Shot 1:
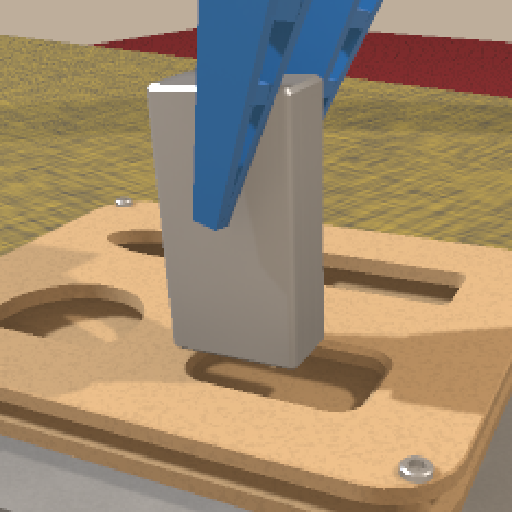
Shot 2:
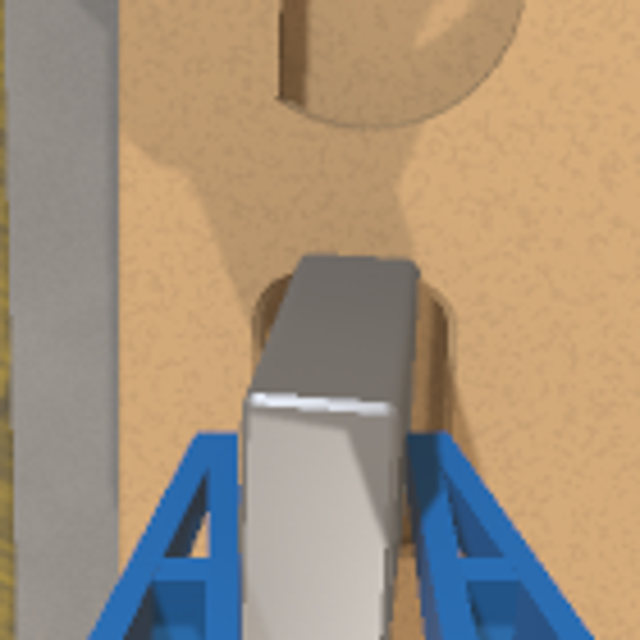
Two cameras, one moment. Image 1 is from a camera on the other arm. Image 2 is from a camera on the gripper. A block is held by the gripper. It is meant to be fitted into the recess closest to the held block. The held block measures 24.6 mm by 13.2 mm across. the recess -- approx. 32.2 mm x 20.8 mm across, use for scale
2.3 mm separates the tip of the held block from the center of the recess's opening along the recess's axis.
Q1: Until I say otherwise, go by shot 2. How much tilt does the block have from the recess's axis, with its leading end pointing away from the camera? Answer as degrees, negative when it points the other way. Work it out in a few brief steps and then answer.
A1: Leading end at (354, 361)
30 mm back along its center line: (330, 467)
If it were straight, that would be at (330, 473)
The difference has a component of 6.4 px closer to the camera
At about 9.83 px/mm, that's 6.4 / 9.83 = 0.7 mm
Its tail end leans asin(0.7 / 30) = 1° that way, so its leading end points farther from the camera
=> +1

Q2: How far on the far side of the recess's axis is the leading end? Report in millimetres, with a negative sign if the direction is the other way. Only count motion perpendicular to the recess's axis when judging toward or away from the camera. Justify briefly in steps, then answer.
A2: Shot 2: leading end at (354, 361), recess at (350, 419)
Shot 1: leading end at (248, 343), recess at (287, 364)
Let g be the gap along the axis, d the offset away from shot 2's camera, and s the offset to the right in shot 2
s ≈ -0.9 mm
In shot 2 it looks -6.4 mm out along the axis: 0.39 g + 0.92 d + 0.01 s = -6.4
In shot 1 it looks 3.8 mm out along the axis: 0.87 g - 0.27 d + 0.41 s = 3.8
Solving: g = 2.3 mm, d = -7.9 mm
=> -7.9

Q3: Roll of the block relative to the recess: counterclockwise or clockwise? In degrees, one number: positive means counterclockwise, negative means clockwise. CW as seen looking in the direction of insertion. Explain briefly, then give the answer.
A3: Across its leading end, its midline runs from (301, 357) to (408, 364)
Matched to the recess, that would run from (301, 357) to (408, 364)
So it's rolled about 0°
=> 0

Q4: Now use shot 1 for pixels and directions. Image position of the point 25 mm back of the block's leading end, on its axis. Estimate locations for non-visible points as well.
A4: (240, 209)

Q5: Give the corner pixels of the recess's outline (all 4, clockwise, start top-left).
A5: (179, 372), (235, 324), (394, 356), (352, 413)

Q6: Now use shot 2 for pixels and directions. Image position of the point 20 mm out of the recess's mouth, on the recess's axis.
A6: (335, 494)

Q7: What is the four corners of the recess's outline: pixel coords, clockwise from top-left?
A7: (262, 278), (450, 290), (435, 555), (256, 540)

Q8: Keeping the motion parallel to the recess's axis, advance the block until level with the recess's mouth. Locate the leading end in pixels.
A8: (356, 353)

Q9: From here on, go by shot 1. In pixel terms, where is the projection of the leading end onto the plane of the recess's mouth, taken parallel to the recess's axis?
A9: (248, 355)
